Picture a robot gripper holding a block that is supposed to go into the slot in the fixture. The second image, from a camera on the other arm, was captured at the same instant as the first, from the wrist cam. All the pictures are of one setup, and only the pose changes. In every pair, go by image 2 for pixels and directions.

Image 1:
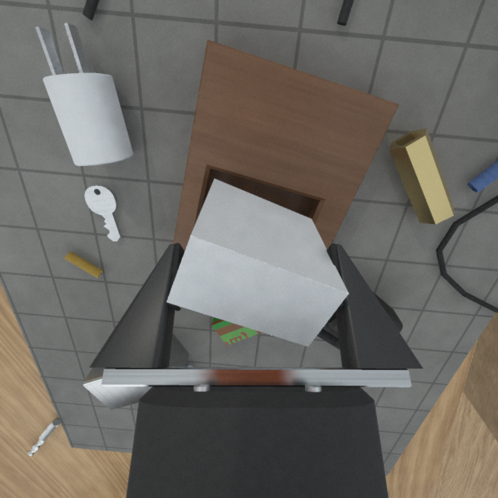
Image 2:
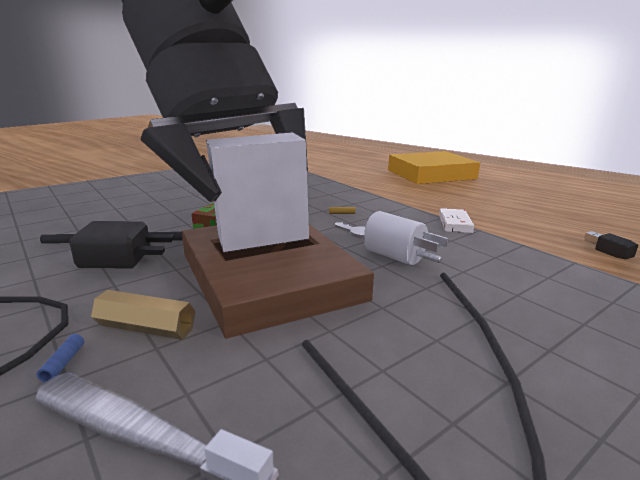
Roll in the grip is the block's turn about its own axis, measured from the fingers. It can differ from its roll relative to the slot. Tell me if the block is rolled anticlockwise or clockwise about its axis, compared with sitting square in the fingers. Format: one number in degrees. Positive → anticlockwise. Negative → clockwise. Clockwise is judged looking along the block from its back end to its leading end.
-23.0

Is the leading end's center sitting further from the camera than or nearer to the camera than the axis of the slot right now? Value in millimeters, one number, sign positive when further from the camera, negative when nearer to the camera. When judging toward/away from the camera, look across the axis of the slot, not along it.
4.5

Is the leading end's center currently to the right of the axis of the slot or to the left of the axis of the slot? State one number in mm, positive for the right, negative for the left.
-0.9
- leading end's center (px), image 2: (263, 237)
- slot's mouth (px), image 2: (264, 241)
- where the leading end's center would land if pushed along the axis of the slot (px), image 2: (263, 239)
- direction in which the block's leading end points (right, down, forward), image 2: [0.02, 0.91, 0.40]
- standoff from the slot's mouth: 1.7 mm

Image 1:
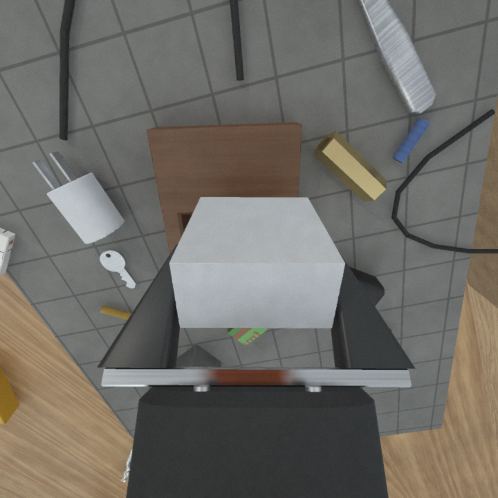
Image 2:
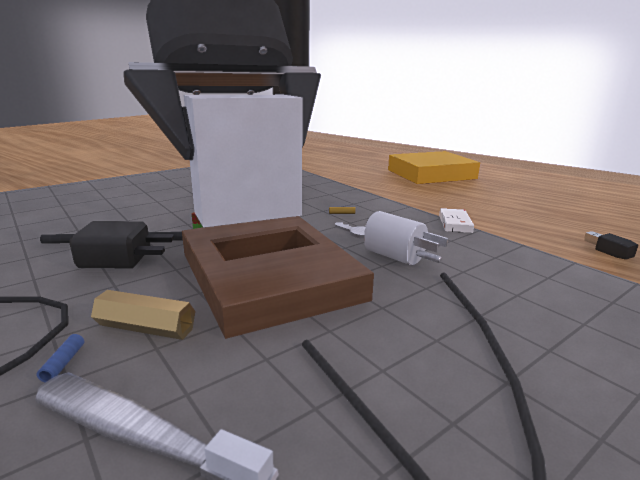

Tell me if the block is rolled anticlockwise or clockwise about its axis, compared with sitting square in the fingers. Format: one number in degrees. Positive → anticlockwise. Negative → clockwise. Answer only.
0.0

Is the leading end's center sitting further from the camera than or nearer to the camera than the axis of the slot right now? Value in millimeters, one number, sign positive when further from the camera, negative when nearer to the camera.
-26.8

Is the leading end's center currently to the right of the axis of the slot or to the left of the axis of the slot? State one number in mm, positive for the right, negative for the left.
-9.6
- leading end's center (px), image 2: (248, 214)
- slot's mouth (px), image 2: (264, 241)
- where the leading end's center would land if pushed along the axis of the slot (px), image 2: (250, 259)
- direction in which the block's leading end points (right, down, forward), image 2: [-0.02, 0.93, 0.36]
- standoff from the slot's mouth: 29.8 mm

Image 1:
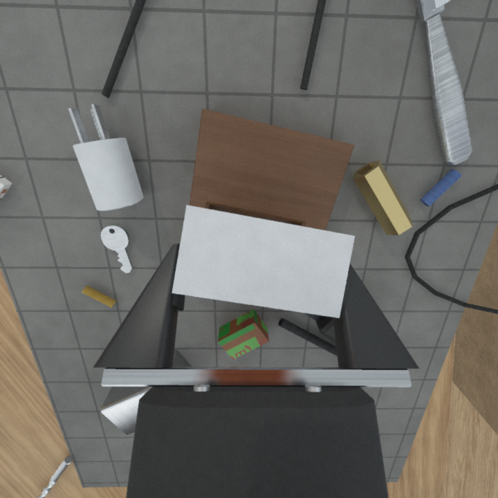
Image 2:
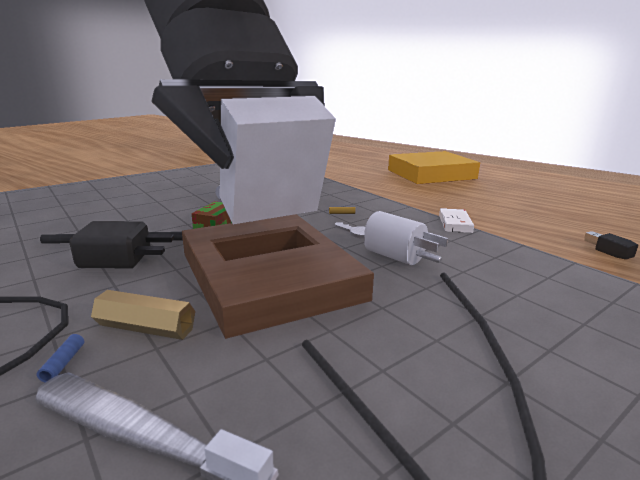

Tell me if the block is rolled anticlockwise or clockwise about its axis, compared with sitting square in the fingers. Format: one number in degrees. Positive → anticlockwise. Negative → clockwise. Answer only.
-9.8

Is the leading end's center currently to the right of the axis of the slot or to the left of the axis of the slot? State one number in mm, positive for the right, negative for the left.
3.7
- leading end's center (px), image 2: (268, 203)
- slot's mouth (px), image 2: (264, 241)
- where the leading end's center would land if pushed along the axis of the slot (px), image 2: (270, 241)
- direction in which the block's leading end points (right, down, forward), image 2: [-0.17, 0.74, 0.65]
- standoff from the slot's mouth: 27.2 mm

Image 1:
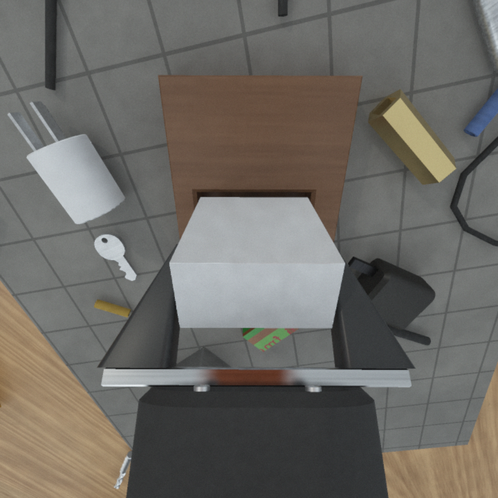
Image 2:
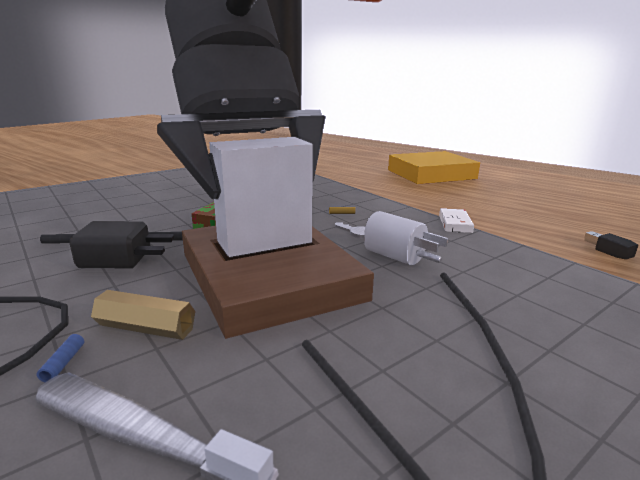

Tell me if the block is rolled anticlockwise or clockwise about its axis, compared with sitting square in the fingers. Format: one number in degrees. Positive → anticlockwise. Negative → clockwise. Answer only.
0.0

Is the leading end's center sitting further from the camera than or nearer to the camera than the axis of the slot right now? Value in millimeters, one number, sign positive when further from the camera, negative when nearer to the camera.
0.0

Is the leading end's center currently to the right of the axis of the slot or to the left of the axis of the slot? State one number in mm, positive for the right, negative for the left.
0.0
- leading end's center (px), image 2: (264, 241)
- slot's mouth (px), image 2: (264, 241)
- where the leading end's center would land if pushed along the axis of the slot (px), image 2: (264, 241)
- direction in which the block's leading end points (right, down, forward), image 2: [-0.02, 0.92, 0.39]
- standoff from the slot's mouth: 0.2 mm

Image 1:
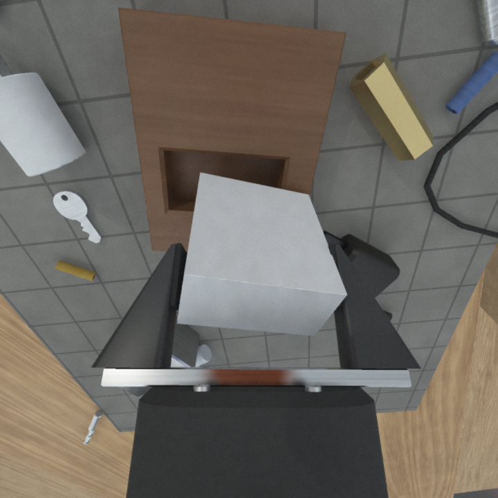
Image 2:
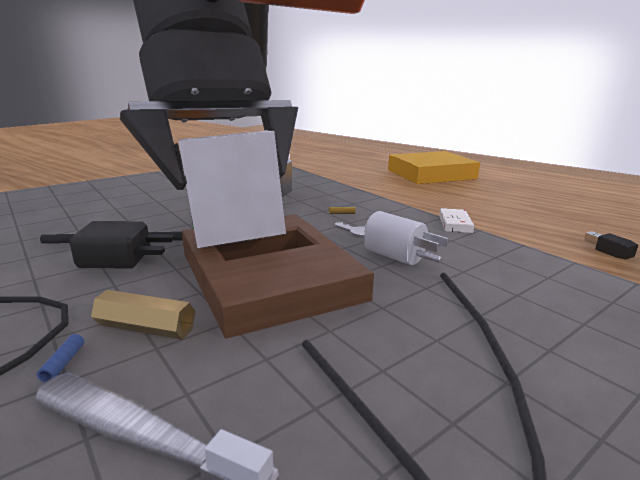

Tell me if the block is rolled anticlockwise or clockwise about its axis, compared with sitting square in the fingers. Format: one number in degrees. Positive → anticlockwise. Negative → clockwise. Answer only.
-14.4

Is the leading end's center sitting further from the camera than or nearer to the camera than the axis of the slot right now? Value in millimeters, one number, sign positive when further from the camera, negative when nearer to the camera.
3.8

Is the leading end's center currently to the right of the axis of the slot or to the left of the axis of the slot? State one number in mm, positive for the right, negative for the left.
-16.2
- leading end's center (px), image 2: (240, 235)
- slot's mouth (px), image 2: (264, 241)
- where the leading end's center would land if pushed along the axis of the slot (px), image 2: (240, 240)
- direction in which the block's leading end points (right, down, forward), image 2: [0.09, 0.96, 0.28]
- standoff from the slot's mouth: 4.0 mm
